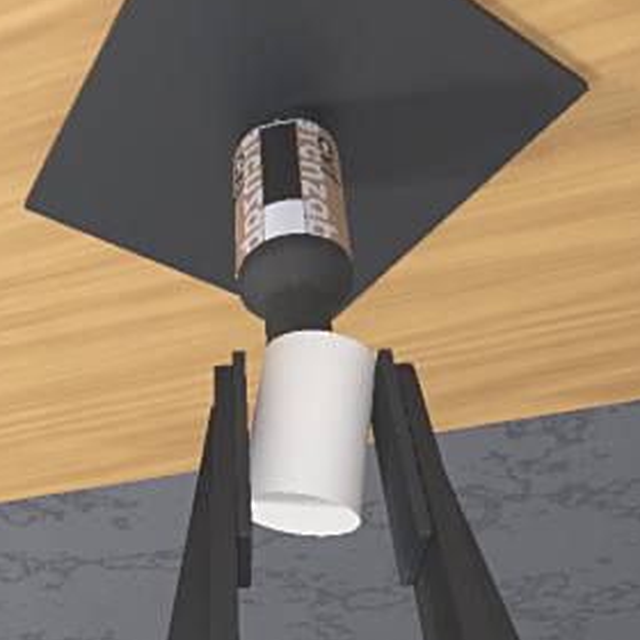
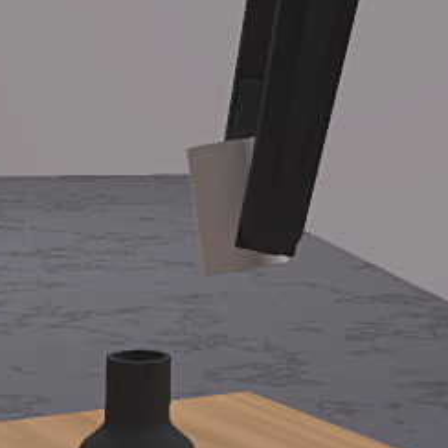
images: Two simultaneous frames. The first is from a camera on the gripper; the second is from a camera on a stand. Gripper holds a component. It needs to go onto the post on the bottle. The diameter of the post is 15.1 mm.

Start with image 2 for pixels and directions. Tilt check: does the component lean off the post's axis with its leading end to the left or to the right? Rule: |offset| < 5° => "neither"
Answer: right
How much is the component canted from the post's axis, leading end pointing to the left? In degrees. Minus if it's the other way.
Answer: -9
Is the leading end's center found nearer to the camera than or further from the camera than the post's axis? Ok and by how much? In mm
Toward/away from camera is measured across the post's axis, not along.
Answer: further, 5.0 mm
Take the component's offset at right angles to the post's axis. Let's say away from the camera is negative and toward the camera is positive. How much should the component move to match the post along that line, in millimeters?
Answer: +5.0 mm
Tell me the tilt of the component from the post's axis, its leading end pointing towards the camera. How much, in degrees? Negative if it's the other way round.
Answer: 9
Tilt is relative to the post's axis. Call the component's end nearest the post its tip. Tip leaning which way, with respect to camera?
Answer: Toward the camera.
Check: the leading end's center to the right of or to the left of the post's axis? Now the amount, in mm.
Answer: right, 24.6 mm
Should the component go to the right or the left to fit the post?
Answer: It should go to the left.
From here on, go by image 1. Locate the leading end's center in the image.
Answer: (319, 360)
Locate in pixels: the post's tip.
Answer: (300, 359)
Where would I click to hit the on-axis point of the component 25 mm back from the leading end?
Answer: (302, 487)
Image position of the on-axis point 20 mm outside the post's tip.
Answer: (306, 436)
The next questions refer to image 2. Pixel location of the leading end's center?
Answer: (245, 269)
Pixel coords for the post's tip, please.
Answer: (138, 355)
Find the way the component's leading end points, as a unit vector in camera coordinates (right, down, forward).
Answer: [0.15, 0.97, -0.18]
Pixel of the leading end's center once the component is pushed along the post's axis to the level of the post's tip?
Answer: (244, 351)
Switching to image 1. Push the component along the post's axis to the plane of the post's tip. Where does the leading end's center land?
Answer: (312, 280)
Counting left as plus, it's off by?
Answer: -3.7 mm
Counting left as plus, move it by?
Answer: 3.7 mm
